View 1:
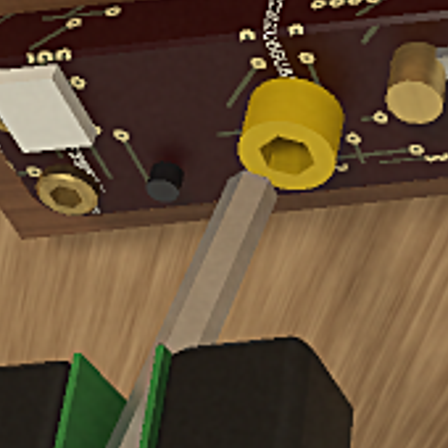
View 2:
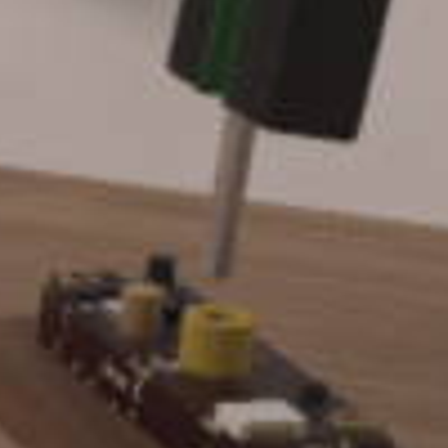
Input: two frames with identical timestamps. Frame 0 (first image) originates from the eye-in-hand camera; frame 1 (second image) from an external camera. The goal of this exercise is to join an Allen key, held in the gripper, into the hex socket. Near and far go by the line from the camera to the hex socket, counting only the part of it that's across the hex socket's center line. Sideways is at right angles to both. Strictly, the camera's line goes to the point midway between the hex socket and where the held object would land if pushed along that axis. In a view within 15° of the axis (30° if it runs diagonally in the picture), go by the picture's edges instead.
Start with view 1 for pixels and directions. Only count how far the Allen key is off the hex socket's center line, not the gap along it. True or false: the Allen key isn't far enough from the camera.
True

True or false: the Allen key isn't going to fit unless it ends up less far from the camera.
False

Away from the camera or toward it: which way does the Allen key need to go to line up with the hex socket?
away

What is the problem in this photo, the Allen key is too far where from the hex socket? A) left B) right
A

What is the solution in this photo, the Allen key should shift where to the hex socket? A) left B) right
B

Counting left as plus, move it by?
-3 mm

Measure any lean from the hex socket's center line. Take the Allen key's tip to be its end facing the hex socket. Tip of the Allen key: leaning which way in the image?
Right

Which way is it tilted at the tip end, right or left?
right

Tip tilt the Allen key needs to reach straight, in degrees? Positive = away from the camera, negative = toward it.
+4°
